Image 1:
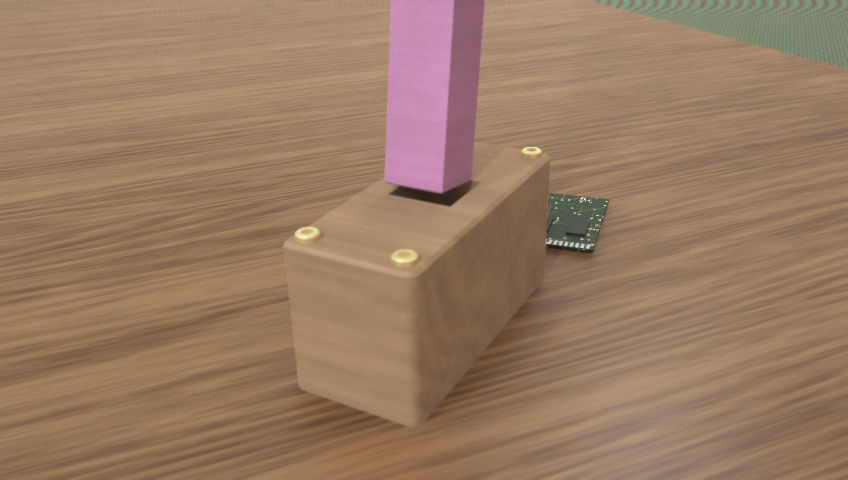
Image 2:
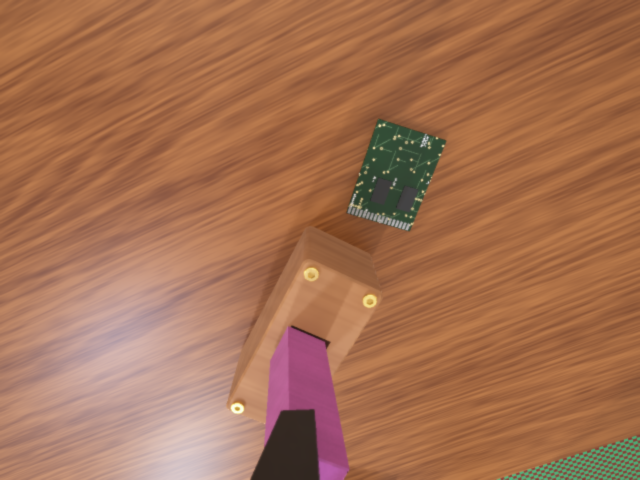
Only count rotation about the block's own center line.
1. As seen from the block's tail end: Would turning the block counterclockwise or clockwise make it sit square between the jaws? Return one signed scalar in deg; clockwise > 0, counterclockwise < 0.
-32

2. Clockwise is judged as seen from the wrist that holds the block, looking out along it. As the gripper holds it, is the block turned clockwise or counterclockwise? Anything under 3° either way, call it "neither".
Clockwise
